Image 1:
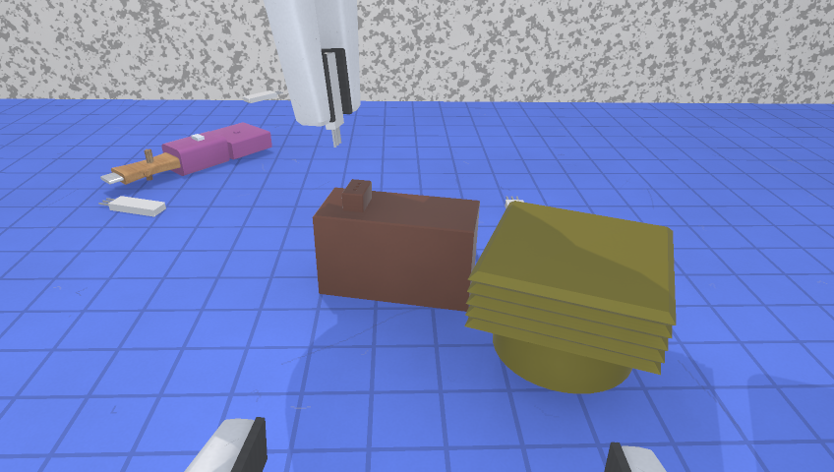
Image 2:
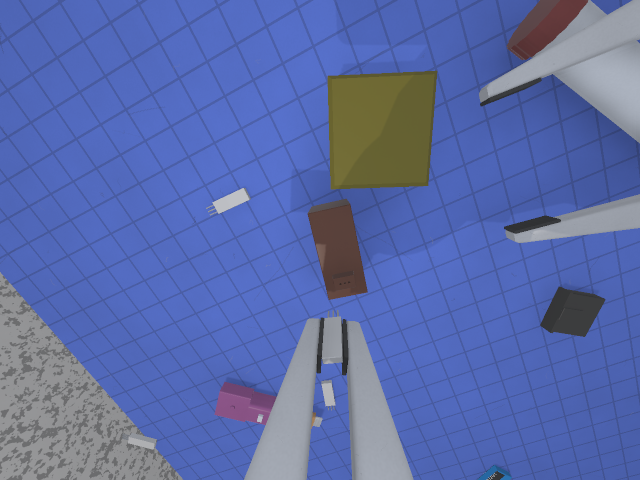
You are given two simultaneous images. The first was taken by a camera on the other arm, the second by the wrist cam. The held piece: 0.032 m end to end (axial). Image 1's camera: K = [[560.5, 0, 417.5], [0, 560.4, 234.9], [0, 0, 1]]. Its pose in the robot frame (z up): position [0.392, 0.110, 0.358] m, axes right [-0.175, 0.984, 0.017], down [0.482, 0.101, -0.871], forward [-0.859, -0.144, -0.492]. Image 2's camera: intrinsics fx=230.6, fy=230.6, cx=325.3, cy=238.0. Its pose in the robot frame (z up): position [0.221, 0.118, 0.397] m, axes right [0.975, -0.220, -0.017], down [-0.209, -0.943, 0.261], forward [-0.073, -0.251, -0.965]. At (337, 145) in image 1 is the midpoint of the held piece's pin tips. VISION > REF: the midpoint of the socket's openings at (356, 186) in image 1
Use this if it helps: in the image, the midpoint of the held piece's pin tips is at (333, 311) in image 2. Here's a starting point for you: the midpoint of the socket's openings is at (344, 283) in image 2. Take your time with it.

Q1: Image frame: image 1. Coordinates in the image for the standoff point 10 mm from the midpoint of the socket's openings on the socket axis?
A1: (355, 160)

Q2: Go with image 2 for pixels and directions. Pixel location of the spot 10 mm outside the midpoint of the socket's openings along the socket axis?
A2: (345, 291)

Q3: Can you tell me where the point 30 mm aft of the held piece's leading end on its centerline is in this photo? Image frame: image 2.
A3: (332, 357)

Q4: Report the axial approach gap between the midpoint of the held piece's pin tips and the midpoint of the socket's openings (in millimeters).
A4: 11.5 mm

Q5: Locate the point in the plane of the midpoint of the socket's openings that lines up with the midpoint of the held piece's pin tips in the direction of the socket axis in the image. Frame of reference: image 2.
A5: (333, 300)

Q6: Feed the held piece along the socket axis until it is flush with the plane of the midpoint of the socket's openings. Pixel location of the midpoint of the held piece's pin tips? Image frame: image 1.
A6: (339, 174)

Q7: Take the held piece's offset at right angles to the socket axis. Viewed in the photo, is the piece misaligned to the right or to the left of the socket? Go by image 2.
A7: Left

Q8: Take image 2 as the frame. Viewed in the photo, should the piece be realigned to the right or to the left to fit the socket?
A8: Right

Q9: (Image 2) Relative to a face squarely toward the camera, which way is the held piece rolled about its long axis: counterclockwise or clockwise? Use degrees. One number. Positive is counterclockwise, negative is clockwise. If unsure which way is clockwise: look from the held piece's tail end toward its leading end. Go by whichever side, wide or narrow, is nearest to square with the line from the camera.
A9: 10

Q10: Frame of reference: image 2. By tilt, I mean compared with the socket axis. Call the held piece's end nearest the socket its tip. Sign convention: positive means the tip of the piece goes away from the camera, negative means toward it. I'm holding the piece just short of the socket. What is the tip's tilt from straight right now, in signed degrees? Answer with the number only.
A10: -6

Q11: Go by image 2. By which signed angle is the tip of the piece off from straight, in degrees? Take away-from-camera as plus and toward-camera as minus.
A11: -6°

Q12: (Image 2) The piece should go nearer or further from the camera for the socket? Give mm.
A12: Nearer, 10.3 mm.

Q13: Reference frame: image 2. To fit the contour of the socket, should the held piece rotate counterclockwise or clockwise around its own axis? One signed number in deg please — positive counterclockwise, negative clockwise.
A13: 3
